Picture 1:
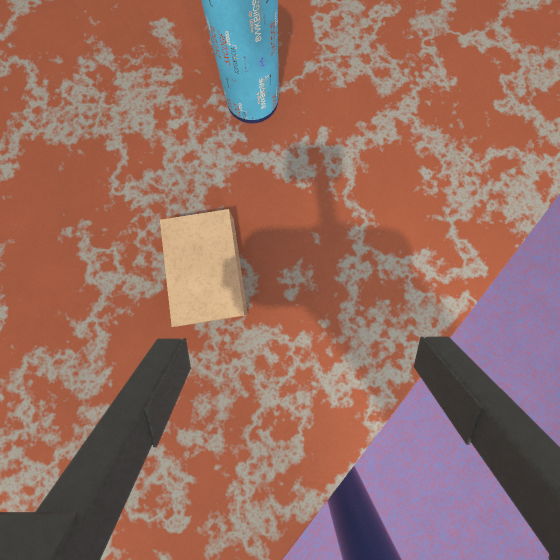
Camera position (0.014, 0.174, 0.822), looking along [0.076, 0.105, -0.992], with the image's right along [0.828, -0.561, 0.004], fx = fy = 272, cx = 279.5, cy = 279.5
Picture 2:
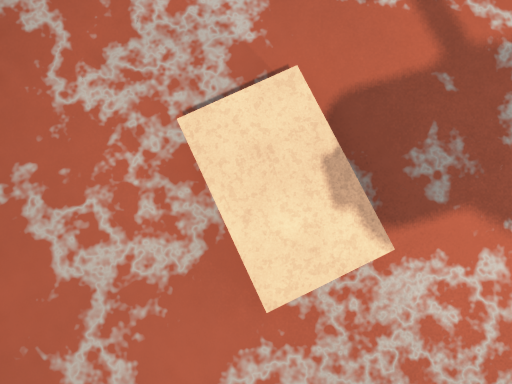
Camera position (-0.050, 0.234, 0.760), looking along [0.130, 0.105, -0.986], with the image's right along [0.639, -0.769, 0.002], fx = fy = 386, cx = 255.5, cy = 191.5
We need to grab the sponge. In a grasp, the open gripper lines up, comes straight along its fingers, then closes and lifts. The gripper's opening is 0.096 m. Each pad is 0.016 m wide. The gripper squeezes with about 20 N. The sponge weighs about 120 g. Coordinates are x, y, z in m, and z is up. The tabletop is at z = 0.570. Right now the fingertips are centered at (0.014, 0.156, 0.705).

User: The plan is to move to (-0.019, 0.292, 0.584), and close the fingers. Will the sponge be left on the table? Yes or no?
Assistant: Yes
